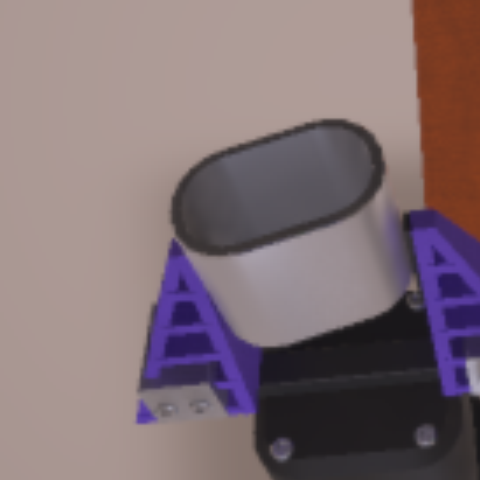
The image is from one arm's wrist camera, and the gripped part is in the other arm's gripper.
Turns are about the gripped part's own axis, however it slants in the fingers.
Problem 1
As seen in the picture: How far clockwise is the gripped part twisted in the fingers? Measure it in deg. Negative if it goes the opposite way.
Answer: -13
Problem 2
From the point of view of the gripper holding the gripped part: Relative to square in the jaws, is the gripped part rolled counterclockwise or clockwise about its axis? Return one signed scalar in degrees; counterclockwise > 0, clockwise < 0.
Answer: -13
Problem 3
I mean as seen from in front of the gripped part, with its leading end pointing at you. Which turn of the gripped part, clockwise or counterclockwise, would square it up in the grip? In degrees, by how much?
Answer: Clockwise, 13°
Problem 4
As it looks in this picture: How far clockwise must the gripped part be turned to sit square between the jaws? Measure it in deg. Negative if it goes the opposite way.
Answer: 13
